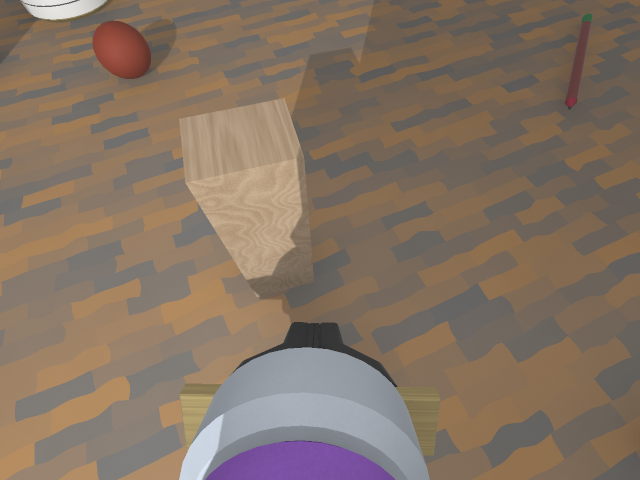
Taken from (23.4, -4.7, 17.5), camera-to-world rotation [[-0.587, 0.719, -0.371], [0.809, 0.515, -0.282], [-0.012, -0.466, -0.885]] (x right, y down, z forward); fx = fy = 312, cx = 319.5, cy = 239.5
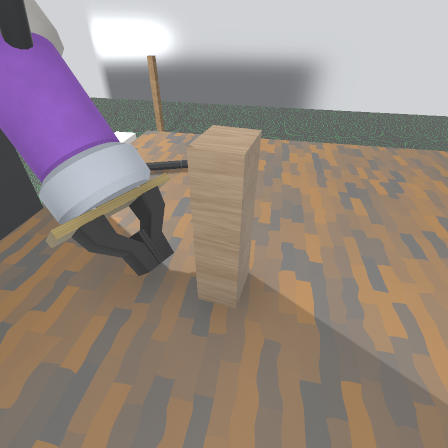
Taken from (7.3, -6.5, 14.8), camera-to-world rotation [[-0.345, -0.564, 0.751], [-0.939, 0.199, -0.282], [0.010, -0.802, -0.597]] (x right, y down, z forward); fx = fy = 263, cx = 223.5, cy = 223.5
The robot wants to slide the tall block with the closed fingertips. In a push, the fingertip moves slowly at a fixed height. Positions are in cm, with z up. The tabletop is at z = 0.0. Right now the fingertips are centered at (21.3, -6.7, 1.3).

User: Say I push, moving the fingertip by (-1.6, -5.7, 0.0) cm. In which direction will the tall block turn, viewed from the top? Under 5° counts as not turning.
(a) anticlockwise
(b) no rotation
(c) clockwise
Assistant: c
